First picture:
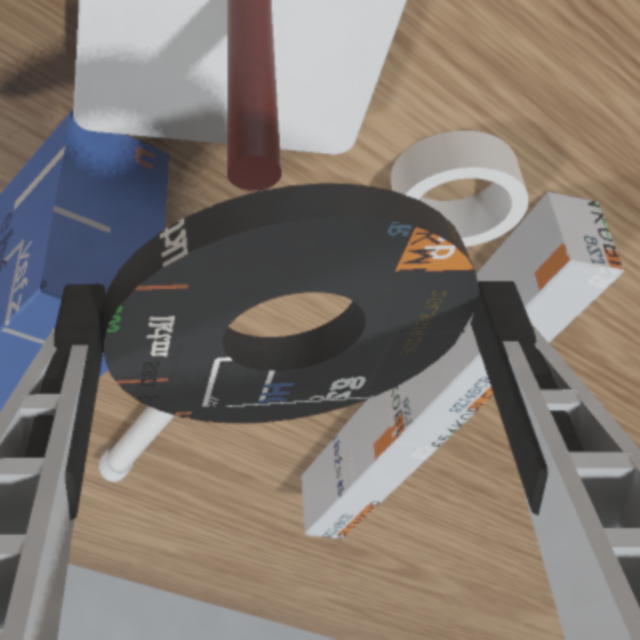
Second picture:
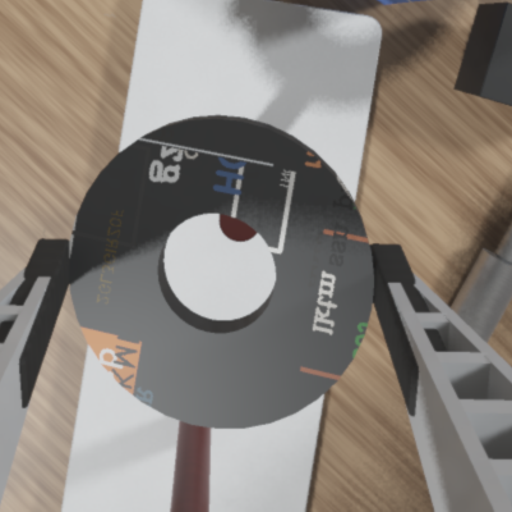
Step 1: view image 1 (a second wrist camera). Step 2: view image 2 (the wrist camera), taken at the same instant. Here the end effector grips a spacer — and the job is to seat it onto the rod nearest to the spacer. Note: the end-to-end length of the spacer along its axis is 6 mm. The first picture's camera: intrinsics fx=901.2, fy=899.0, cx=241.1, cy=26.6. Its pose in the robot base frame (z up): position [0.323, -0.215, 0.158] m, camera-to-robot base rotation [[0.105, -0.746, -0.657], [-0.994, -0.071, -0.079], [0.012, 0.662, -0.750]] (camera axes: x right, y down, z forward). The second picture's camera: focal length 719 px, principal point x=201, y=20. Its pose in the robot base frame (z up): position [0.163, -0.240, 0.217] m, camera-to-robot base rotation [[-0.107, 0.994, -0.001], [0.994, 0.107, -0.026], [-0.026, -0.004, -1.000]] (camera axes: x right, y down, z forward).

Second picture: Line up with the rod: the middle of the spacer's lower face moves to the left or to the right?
Right
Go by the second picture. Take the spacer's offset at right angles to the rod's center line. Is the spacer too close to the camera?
No.
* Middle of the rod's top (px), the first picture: x=254, y=173
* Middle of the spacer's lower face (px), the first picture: x=287, y=299
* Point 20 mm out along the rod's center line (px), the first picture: x=257, y=276
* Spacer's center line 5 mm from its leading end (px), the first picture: x=293, y=329
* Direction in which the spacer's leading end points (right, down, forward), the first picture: [-0.14, -0.66, 0.74]
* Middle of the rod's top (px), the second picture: x=240, y=220
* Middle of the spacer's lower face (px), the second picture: x=220, y=262
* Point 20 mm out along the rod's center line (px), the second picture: x=243, y=249
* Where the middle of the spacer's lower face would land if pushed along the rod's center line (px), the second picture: x=220, y=225
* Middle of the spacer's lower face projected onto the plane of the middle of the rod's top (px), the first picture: x=280, y=169
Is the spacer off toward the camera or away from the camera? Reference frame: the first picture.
toward the camera
